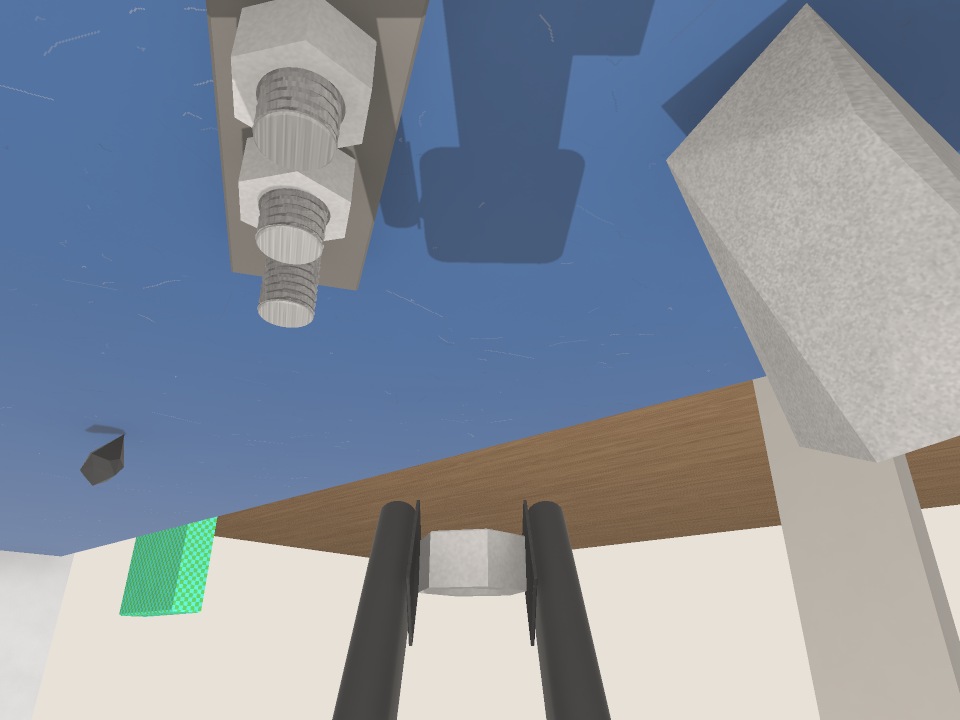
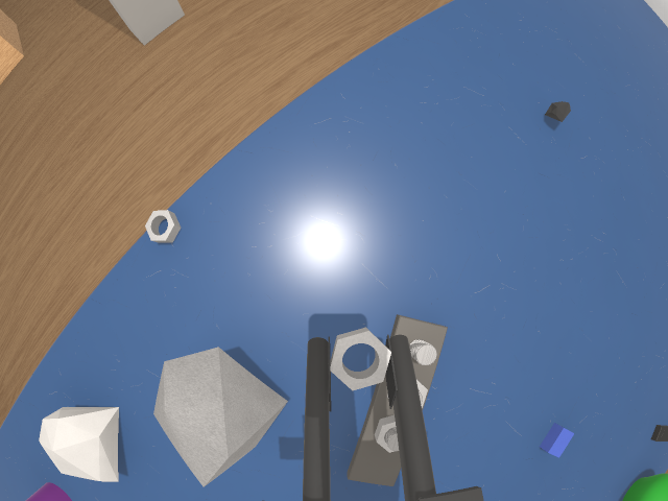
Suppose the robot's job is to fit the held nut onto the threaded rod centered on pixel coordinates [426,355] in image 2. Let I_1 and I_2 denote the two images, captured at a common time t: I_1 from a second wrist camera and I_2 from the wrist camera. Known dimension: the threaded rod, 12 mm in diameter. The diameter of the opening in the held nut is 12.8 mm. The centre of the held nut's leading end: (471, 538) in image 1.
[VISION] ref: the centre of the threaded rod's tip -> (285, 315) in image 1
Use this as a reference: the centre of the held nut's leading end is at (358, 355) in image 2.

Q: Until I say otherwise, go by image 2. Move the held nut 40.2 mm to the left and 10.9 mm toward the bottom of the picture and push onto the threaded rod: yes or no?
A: No. That move goes the wrong way. Shift the held nut 40.2 mm to the right and 10.9 mm toward the bottom of the picture. Then push it straight on.
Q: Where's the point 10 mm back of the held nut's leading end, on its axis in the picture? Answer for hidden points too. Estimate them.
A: (360, 361)
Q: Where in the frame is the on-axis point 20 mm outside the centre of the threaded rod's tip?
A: (439, 363)
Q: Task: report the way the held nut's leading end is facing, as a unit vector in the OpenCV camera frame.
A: [-0.01, 0.12, 0.99]
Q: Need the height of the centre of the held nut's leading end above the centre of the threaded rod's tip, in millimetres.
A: 44.3 mm
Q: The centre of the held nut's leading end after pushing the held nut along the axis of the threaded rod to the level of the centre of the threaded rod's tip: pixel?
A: (350, 337)
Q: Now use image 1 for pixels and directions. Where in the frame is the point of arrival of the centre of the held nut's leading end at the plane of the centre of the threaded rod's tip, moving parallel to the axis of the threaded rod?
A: (472, 340)
